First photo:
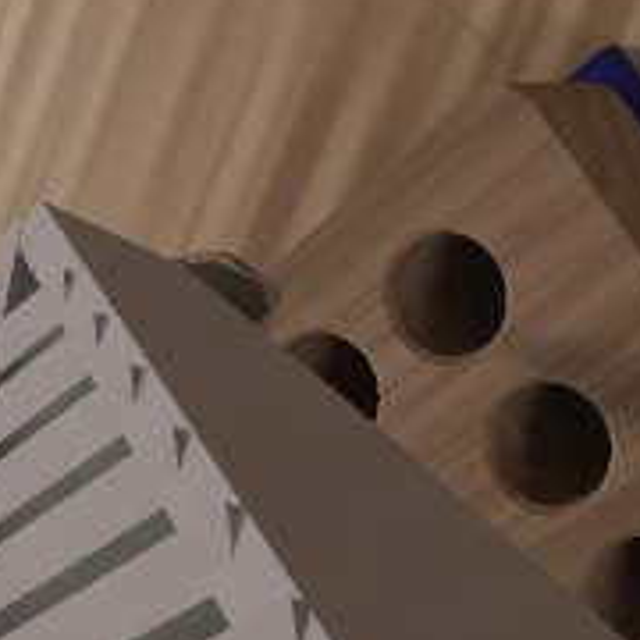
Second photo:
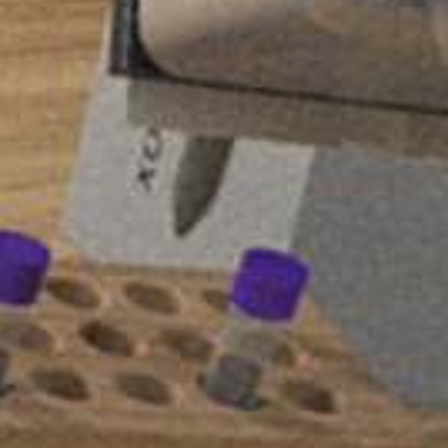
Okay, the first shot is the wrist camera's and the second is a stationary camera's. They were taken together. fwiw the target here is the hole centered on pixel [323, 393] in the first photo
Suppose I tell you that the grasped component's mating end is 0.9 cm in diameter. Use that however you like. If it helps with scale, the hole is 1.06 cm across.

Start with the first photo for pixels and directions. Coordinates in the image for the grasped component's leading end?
(271, 295)

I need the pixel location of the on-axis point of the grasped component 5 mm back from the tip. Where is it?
(238, 303)

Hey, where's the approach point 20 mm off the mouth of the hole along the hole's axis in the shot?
(199, 444)

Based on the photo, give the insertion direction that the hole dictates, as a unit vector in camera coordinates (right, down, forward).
[0.63, -0.21, 0.75]

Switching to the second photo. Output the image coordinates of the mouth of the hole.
(156, 297)

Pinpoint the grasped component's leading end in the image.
(178, 238)

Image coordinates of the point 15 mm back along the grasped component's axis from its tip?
(203, 159)

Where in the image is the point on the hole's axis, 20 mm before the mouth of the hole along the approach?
(191, 193)

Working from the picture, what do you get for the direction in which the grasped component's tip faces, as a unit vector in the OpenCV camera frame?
[-0.19, 0.87, 0.46]

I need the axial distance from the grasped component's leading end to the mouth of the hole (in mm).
7 mm

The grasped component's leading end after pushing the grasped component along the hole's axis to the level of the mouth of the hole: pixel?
(165, 276)

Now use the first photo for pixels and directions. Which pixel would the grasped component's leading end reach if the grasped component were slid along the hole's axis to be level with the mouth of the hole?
(313, 283)

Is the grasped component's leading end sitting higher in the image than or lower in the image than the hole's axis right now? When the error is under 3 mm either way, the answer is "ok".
higher

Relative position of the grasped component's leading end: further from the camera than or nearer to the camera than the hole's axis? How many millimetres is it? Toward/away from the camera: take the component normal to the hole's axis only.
nearer, 3 mm
